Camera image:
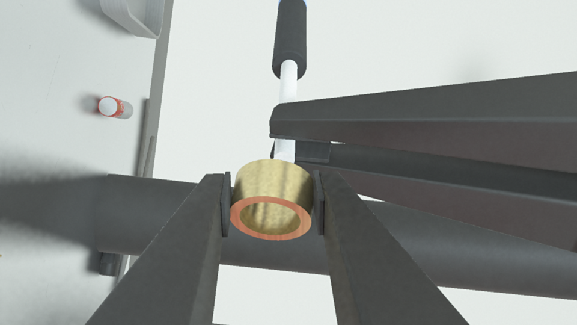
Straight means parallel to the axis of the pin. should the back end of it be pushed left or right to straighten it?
right

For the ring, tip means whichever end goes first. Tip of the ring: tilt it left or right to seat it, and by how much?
Left by 3°

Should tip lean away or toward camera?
away

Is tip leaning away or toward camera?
toward

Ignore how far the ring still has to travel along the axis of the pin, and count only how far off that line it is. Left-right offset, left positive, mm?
2.3 mm

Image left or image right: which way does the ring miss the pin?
Image left

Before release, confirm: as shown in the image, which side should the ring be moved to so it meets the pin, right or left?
Right
